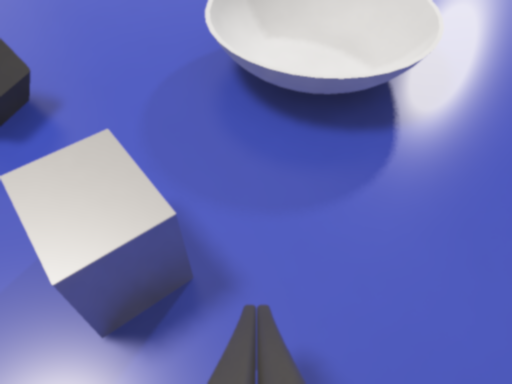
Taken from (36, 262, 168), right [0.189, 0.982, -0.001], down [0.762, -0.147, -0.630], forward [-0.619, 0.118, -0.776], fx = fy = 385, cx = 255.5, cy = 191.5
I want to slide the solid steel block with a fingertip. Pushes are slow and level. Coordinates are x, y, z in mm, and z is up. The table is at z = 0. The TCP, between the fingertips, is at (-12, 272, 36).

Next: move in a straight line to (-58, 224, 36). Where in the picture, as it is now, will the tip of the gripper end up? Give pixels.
(118, 234)

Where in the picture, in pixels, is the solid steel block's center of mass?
(105, 231)

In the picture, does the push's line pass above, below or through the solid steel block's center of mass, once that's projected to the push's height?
Through it

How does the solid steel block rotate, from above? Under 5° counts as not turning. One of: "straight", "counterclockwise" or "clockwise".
straight
